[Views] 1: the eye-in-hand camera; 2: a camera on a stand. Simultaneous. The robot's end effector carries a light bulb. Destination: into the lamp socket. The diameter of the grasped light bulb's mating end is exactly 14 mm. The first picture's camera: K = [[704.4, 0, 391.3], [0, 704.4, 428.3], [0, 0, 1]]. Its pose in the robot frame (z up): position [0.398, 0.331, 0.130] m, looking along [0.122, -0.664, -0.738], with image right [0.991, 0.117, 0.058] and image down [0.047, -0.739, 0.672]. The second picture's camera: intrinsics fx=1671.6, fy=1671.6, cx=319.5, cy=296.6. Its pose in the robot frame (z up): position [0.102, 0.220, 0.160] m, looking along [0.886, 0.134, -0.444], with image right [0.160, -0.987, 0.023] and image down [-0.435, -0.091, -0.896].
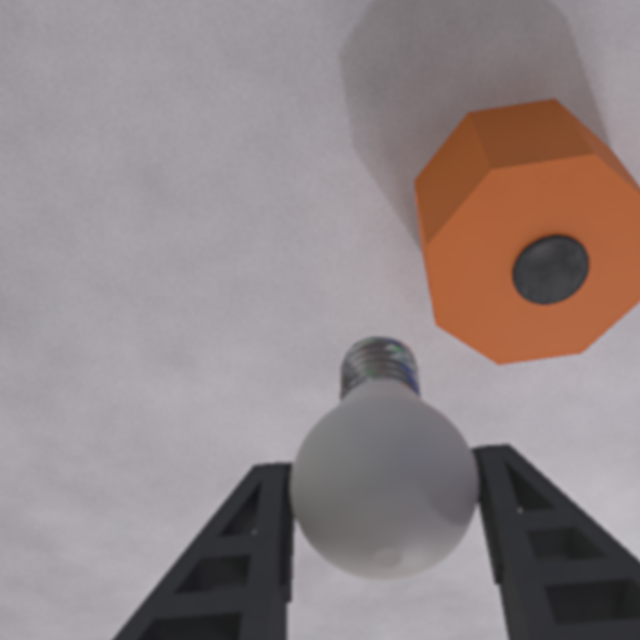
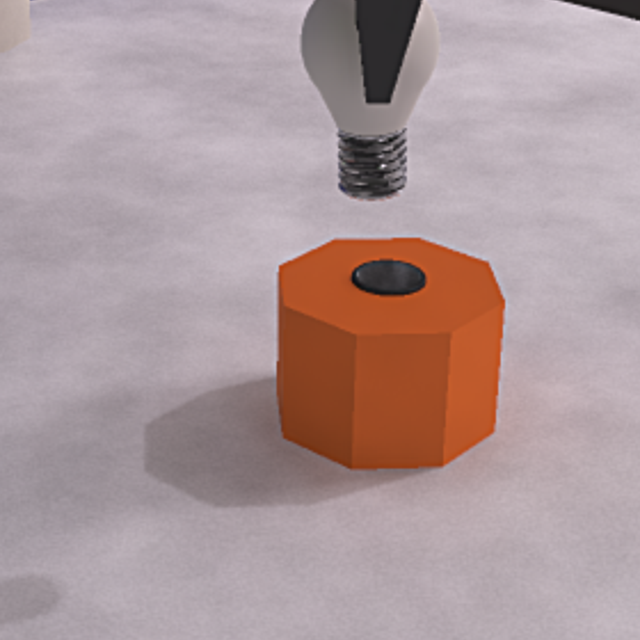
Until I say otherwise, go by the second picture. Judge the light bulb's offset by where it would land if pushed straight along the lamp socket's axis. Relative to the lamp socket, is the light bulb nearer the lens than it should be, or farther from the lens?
Nearer

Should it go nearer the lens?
No

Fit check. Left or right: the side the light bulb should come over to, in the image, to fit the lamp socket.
Right

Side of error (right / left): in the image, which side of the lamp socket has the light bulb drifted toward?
Left

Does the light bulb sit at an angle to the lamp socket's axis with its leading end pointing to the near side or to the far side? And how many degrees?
1 degree to the far side

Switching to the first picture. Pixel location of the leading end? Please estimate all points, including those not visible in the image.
[379, 367]

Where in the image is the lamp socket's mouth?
[551, 272]

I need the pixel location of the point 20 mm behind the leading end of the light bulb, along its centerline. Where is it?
[382, 439]

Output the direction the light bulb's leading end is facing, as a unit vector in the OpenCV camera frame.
[-0.04, -0.63, 0.77]

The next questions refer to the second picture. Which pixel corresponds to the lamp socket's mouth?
[388, 274]

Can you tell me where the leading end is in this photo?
[372, 187]

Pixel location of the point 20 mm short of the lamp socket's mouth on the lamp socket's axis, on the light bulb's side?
[392, 195]

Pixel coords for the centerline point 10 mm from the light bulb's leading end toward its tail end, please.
[371, 141]

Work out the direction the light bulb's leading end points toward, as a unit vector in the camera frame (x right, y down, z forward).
[0.03, 0.89, 0.46]

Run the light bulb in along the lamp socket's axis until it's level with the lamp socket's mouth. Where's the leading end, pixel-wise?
[366, 356]

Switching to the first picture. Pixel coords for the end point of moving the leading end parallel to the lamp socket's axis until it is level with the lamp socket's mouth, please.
[371, 259]
